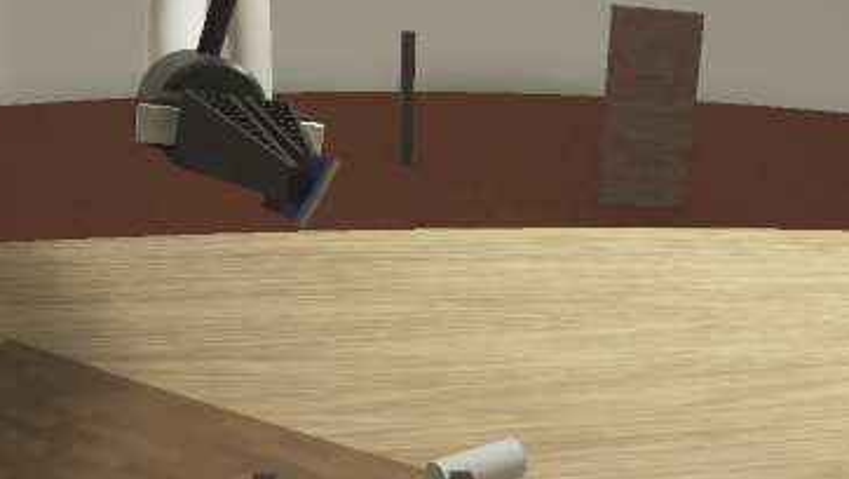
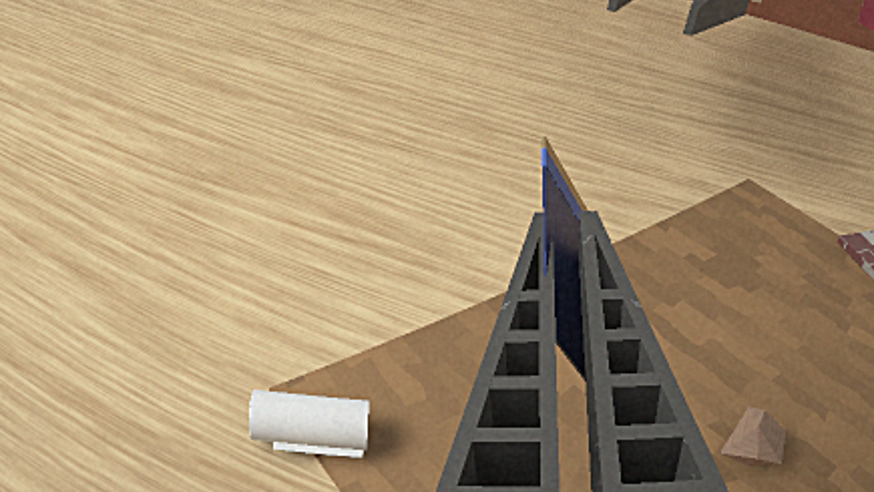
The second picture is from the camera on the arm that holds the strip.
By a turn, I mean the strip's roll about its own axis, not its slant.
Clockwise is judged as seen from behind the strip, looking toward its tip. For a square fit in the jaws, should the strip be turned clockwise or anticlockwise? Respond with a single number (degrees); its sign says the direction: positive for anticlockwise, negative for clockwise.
-23.5

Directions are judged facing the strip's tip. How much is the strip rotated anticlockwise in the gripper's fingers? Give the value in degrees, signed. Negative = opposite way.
-23.5

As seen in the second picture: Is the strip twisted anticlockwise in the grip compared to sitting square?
Yes

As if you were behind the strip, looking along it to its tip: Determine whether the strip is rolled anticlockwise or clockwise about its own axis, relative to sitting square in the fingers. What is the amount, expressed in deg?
23.5 degrees anticlockwise
